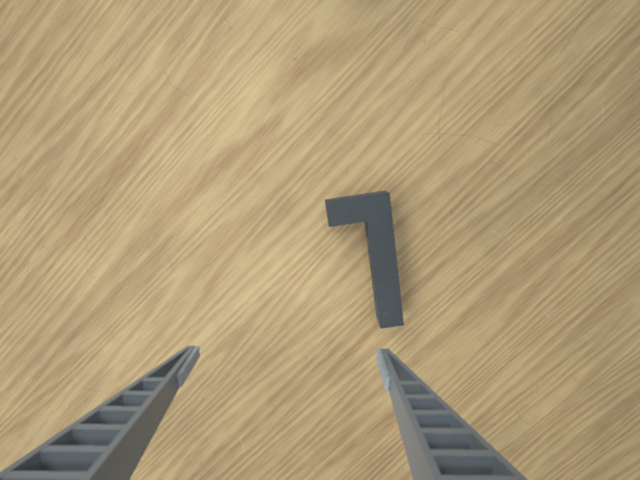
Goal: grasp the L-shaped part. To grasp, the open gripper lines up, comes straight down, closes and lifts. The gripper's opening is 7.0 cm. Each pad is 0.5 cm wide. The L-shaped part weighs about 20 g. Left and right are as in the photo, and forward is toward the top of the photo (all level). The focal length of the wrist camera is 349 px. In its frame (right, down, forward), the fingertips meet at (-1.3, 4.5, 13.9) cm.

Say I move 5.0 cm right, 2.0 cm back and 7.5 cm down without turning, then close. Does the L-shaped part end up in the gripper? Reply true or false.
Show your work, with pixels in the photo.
Open fingertips: (322, 317) and (434, 318)
Their height above the table: 0.9 cm
Way in: clear.
The fingers overlap it by 0.6 cm from their tips.
Width at the pads: 1.4 cm
Once gripped, the pads press on it head-on.
Weight: about 20 g
Center of mass: (374, 249), 4.5 cm horizontally from the middle of where it's gripped
The pads can hold that.
Answer: true

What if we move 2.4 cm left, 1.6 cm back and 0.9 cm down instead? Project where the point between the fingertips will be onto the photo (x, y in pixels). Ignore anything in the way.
(235, 374)

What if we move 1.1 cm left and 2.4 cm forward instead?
(258, 296)

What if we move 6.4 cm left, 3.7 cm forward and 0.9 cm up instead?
(100, 269)

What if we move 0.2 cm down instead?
(288, 349)

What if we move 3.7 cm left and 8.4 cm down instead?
(239, 282)

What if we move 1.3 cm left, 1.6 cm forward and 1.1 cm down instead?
(259, 304)

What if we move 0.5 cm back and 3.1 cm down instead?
(293, 328)
